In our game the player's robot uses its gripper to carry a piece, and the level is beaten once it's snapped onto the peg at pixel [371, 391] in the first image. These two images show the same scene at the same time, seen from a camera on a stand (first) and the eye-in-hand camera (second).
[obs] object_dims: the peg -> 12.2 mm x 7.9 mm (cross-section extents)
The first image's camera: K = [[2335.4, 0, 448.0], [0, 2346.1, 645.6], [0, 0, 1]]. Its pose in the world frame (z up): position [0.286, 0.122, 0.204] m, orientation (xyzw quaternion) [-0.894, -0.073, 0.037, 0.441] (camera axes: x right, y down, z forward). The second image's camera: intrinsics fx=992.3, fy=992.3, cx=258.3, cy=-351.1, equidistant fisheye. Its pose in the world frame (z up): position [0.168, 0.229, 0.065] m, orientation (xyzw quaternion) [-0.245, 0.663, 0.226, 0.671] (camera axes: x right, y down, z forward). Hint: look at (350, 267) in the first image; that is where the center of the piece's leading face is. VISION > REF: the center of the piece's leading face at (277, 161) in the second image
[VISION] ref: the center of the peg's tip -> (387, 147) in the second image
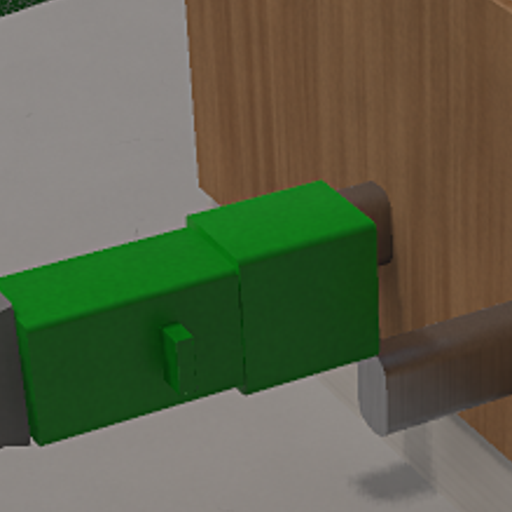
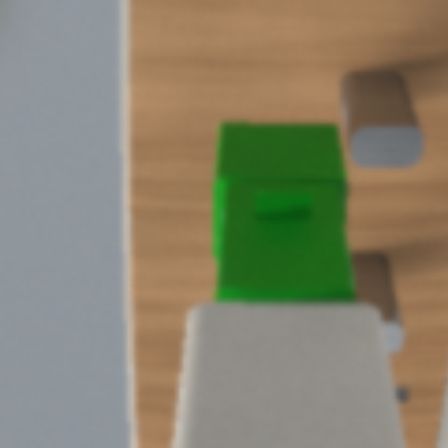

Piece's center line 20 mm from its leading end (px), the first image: (211, 307)
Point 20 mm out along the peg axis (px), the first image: (238, 433)
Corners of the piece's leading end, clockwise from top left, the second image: (219, 120), (339, 122), (334, 200), (217, 198)
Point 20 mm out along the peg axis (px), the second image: (403, 206)
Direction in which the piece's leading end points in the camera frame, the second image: [0.00, 0.03, 1.00]
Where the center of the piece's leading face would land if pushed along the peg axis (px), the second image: (277, 157)
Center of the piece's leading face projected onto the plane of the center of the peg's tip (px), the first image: (361, 264)
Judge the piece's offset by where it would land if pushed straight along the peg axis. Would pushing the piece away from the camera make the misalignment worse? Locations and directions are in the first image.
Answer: No
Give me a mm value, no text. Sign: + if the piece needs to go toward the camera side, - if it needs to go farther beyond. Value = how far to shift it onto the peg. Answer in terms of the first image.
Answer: -8.1
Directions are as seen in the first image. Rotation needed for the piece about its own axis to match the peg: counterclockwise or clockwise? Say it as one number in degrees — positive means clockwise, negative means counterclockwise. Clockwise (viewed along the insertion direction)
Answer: 0
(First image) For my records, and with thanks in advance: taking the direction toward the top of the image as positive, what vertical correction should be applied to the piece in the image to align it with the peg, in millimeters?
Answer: -16.2 mm
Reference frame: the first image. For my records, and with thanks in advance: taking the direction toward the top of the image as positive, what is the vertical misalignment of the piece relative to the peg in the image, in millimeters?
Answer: +16.2 mm
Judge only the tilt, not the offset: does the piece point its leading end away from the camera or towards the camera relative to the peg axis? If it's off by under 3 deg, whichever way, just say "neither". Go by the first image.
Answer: neither
